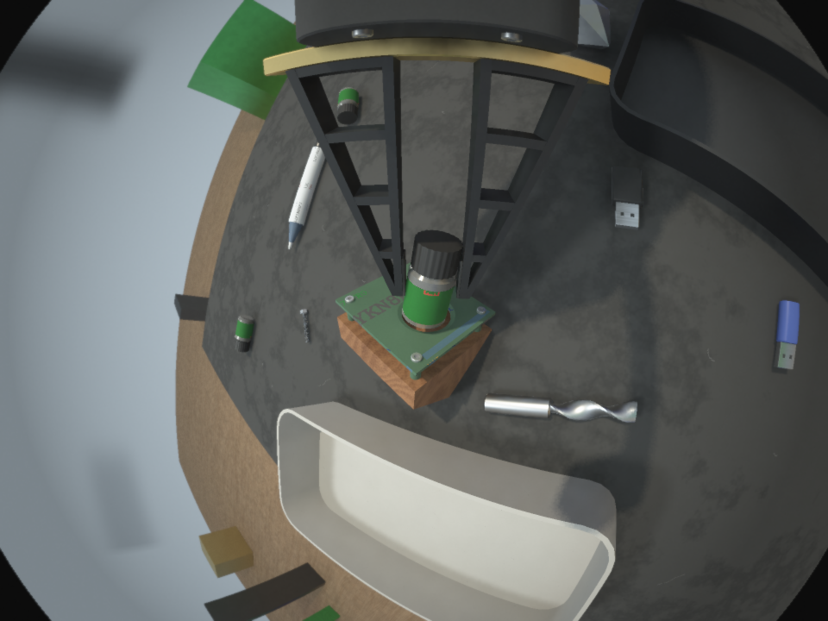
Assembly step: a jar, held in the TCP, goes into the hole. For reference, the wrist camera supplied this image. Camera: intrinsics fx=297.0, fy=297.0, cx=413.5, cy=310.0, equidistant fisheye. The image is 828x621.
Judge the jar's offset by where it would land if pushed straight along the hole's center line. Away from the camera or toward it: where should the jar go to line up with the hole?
Away from it
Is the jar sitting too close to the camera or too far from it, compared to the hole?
Too close
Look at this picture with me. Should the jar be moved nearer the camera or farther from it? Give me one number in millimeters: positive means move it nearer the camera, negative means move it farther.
-5.9 mm
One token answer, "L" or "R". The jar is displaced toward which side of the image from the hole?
L
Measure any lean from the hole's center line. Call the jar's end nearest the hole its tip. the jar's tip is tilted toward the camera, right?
yes
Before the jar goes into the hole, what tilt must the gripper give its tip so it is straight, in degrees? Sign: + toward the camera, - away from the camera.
-3°
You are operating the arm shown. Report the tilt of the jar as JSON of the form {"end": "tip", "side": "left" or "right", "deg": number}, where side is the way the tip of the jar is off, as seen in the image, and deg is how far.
{"end": "tip", "side": "left", "deg": 6}
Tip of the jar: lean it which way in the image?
Right
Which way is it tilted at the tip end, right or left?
left
